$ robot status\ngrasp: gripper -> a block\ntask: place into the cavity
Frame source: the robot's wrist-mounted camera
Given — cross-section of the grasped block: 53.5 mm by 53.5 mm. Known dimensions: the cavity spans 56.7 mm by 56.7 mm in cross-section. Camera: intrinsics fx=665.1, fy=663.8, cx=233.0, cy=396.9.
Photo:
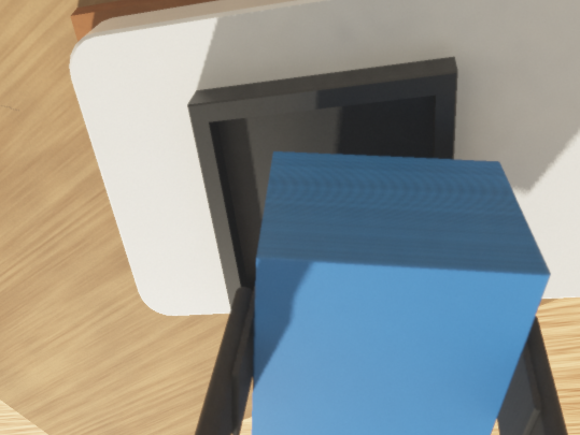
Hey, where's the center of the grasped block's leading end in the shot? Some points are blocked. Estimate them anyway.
(369,254)

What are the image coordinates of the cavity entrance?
(326,213)

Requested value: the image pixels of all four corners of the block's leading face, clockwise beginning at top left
(273,150), (499,161), (449,340), (265,328)

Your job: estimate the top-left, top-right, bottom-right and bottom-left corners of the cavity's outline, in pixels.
(208,122), (435,95), (431,294), (243,303)

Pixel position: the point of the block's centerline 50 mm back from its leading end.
(379,374)

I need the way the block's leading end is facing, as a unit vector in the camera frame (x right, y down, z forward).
[0.11, -0.67, 0.74]

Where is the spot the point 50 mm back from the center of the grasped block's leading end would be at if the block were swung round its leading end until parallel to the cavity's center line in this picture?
(363,375)

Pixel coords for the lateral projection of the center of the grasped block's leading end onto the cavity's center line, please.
(323,234)

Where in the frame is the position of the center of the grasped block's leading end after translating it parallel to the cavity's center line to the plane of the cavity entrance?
(370,232)

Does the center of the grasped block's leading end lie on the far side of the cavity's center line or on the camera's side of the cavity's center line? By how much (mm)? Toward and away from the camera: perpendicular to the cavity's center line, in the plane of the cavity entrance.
Far side, 4.9 mm

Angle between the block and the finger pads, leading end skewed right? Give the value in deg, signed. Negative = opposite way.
-4

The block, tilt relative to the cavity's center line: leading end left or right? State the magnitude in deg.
Left, 4°

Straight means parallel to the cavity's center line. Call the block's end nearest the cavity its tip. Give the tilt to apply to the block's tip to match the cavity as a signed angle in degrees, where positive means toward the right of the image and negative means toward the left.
+4°

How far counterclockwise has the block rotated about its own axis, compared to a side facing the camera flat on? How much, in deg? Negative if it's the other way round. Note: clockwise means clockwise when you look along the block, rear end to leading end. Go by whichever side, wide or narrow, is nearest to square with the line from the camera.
-12

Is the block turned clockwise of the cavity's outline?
Yes.

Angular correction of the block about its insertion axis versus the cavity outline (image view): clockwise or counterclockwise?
counterclockwise

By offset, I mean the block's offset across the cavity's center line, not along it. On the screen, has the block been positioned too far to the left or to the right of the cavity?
It has been positioned too far to the right.

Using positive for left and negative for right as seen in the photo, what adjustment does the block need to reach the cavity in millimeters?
+12.5 mm
